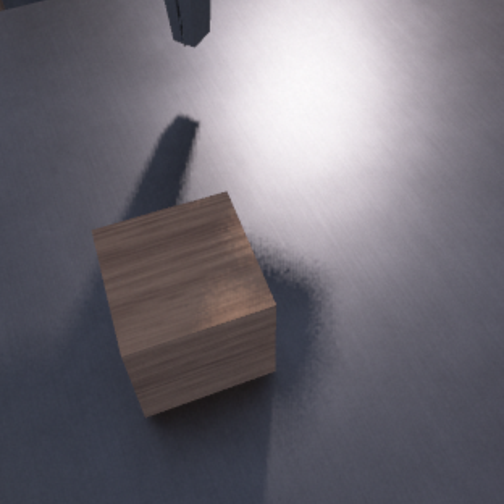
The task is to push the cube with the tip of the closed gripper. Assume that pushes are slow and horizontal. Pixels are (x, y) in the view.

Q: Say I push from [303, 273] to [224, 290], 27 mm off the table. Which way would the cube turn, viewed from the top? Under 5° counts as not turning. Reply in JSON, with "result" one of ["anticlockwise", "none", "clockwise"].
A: {"result": "none"}
